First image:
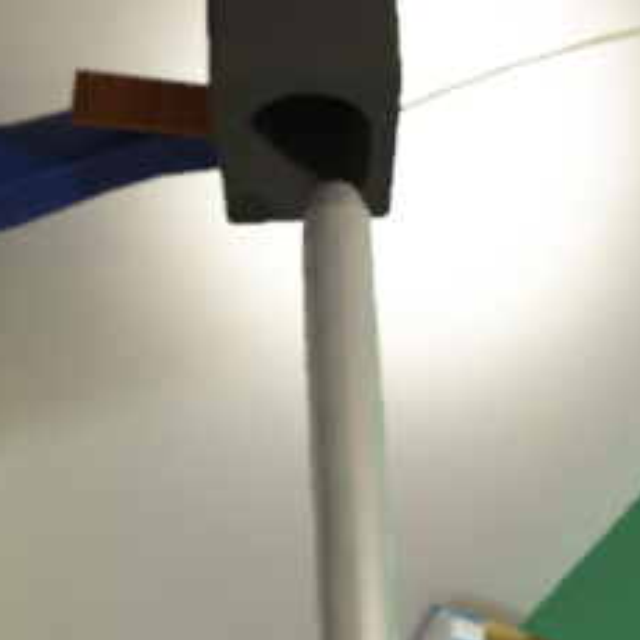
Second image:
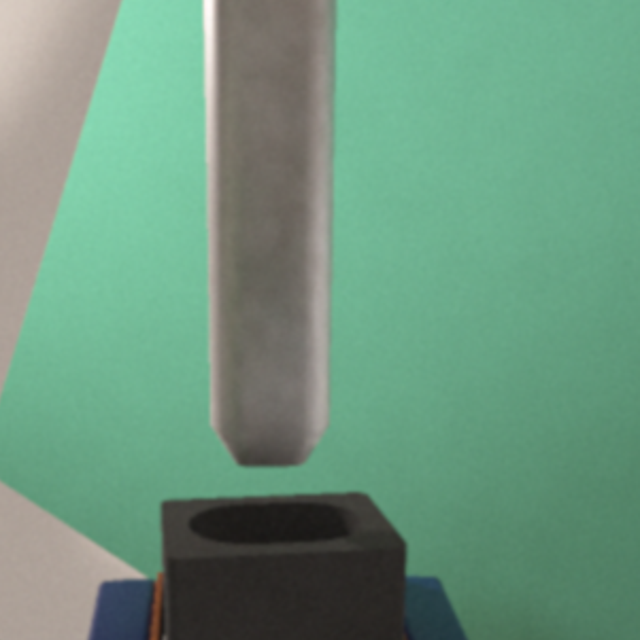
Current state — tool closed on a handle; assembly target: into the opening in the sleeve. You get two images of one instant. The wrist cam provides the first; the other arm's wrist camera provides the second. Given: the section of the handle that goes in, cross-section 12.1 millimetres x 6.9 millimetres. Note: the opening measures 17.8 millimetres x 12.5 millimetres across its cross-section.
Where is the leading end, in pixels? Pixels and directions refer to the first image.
(334, 204)
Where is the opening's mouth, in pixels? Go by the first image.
(307, 154)
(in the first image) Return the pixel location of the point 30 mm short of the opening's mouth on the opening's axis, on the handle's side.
(321, 439)
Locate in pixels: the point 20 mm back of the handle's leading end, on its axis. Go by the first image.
(343, 394)
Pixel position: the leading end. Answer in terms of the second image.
(270, 461)
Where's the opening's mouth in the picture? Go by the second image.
(275, 521)
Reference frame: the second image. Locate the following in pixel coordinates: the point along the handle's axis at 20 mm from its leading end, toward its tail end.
(270, 264)
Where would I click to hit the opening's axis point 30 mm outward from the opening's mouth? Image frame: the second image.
(276, 220)
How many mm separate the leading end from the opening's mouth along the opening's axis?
5.7 mm
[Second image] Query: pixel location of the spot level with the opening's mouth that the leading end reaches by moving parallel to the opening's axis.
(270, 514)
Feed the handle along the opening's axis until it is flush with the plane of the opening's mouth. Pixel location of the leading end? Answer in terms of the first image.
(331, 152)
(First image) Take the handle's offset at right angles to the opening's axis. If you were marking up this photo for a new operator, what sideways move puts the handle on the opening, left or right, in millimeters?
Left, 2.3 mm
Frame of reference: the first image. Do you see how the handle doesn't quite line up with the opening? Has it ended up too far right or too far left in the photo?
It's ended up too far right.
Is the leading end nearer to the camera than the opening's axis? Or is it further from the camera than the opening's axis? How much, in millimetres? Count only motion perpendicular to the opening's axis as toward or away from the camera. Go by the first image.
0.1 mm nearer
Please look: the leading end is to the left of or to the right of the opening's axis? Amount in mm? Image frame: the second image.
0.5 mm left
